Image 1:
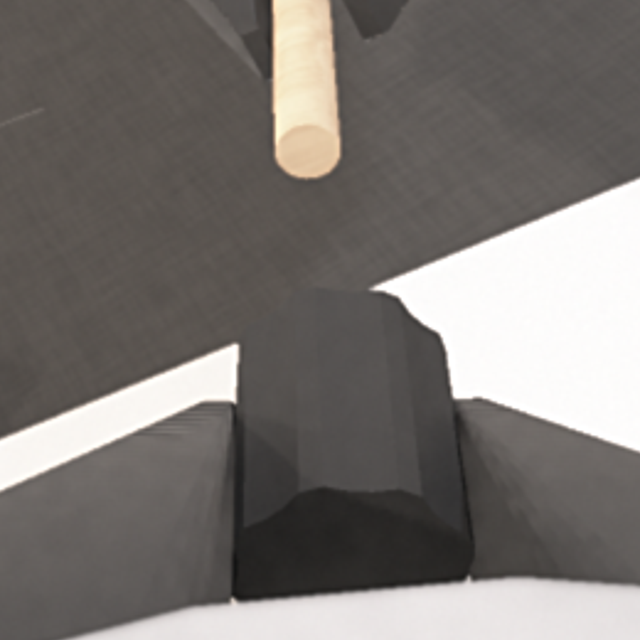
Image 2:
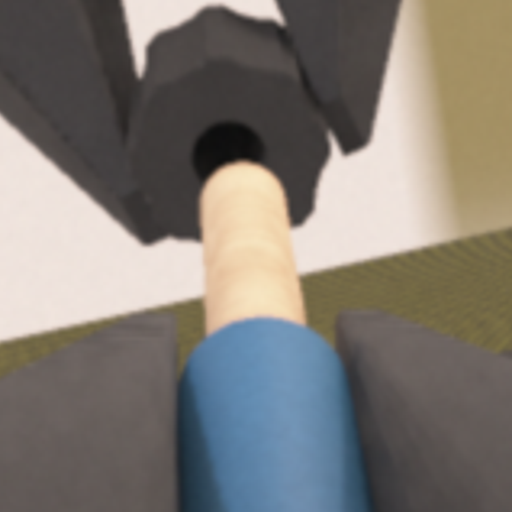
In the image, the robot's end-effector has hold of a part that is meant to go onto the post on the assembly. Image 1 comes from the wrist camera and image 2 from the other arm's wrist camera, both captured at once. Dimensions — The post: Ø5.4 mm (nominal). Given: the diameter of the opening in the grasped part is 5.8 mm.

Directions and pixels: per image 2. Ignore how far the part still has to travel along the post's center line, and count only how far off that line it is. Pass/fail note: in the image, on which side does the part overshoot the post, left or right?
Left

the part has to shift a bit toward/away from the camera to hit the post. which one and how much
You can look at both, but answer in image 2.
toward, 3.4 mm

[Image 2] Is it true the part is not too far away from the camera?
No

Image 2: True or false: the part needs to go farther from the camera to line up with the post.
False
